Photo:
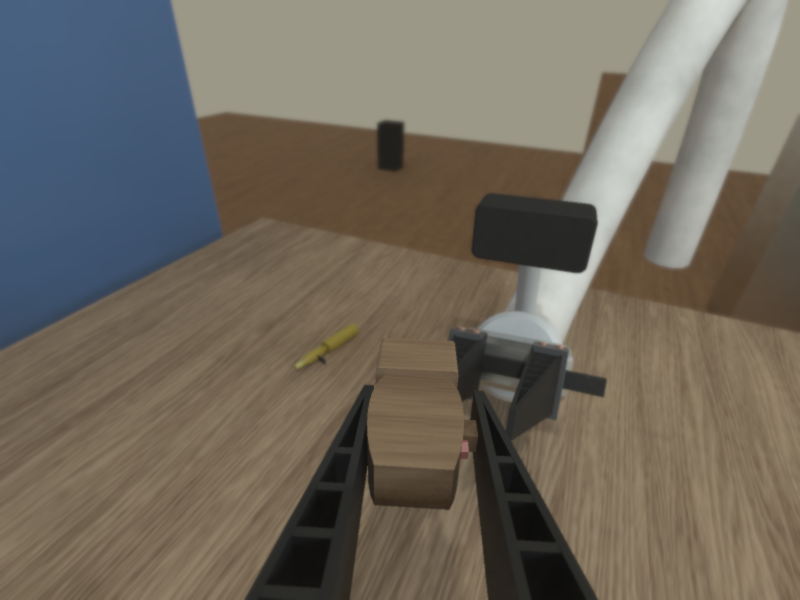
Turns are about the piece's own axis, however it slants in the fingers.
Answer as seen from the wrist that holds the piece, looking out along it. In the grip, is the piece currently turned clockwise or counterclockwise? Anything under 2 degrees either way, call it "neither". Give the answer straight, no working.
neither
